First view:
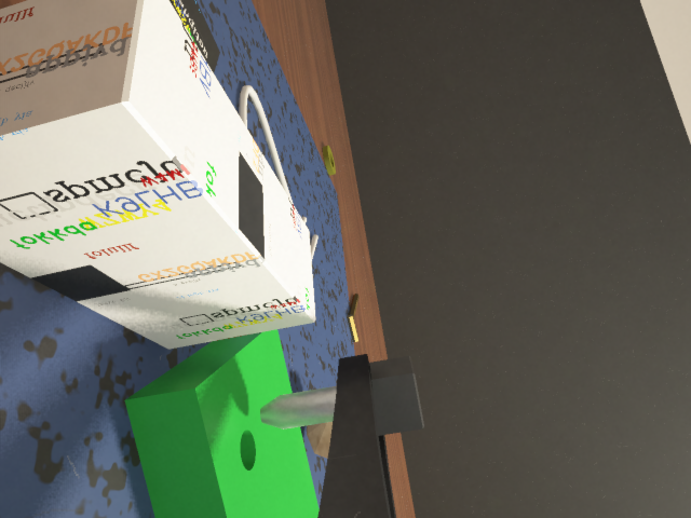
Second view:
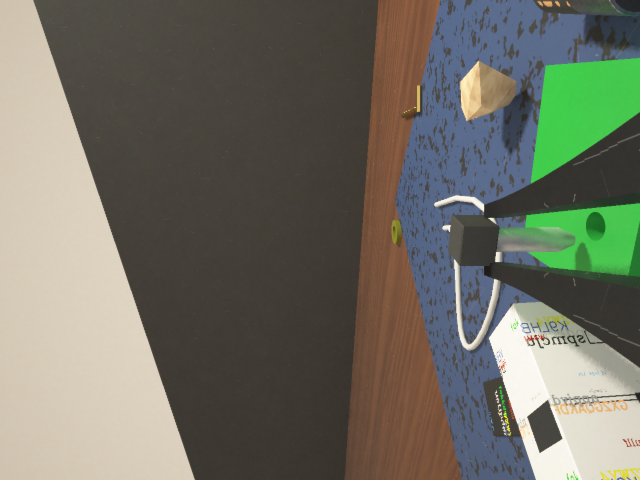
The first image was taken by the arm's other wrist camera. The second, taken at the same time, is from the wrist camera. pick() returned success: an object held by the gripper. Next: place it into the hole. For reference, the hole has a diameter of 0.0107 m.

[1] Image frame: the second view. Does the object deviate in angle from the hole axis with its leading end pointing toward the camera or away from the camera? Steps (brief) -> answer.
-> If it were straight, the object would be seen about 57° from end-on
It's seen about 61° from end-on
Its rear end leans 61 - 57 = 4° away from the camera, so its leading end points toward the camera
Answer: toward

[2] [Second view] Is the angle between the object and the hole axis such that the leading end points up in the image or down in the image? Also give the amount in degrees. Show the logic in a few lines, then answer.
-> Leading end at (572, 239)
30 mm back along its center line: (493, 239)
If it were straight, that would be at (495, 243)
The difference has a component of 3.7 px up in the image
At about 2.64 px/mm, that's 3.7 / 2.64 = 1.4 mm
Its rear end leans asin(1.4 / 30) = 3° that way, so its leading end points down in the image
Answer: down, 3 degrees

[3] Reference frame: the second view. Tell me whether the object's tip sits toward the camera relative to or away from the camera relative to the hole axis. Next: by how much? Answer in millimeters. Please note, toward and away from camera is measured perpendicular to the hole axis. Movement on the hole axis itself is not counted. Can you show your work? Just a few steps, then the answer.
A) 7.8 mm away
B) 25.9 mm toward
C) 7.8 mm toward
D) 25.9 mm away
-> The second view: leading end at (572, 239), hole at (595, 226)
The first view: leading end at (262, 415), hole at (248, 449)
Let g be the gap along the axis, d the offset away from the second view's camera, and s the offset downward in the second view
s ≈ 4.6 mm
In the second view it looks 7.7 mm out along the axis: 0.82 g + 0.57 d - 0.01 s = 7.7
In the first view it looks -8.7 mm across the axis (down is positive): -0.69 d - 0.72 s = -8.7
Solving: g = 4.0 mm, d = 7.8 mm
Answer: A
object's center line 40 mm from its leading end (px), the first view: (400, 392)
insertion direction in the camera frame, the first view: [-0.97, 0.20, 0.16]
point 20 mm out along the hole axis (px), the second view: (542, 228)
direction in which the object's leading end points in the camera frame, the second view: [1.00, 0.00, 0.00]
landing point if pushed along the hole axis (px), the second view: (582, 239)
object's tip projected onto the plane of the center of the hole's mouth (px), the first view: (249, 417)

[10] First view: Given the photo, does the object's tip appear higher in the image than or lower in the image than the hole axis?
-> higher

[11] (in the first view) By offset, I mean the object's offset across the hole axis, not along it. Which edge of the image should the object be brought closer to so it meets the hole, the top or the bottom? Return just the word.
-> bottom
